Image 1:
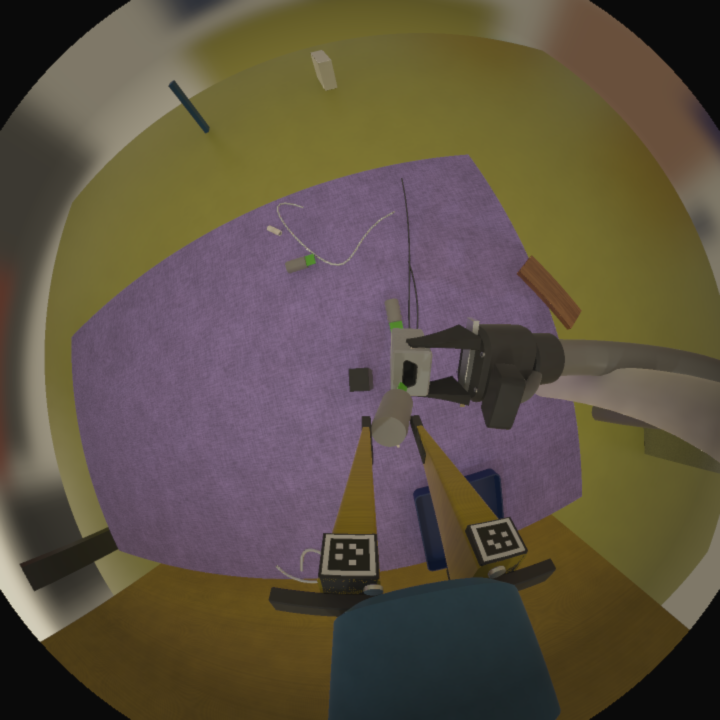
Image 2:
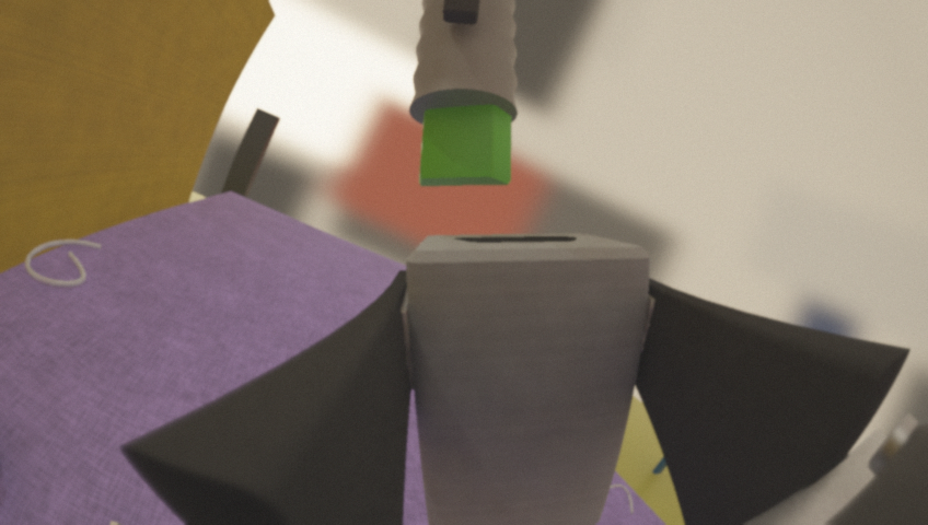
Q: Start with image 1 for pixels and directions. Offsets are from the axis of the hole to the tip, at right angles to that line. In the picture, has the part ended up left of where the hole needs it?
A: Yes
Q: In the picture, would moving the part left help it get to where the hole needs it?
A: No
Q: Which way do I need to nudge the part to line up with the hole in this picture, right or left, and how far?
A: Right, 10 mm
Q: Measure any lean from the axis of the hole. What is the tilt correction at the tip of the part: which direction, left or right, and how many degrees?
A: Left, 9°
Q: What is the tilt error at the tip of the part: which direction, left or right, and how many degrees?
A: Right, 9°
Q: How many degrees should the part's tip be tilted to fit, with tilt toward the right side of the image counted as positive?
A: -9°
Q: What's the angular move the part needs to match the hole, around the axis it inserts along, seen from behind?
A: 16 degrees counterclockwise
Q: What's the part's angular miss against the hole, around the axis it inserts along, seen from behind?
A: 16 degrees clockwise
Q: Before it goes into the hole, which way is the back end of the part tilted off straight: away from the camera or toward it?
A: The back end is tilted 5° toward the camera.
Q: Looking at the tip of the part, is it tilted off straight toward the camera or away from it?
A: Away
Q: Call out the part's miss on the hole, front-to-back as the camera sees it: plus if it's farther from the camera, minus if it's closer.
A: +10 mm
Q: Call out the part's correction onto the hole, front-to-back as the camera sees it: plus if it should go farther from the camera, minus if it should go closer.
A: -10 mm
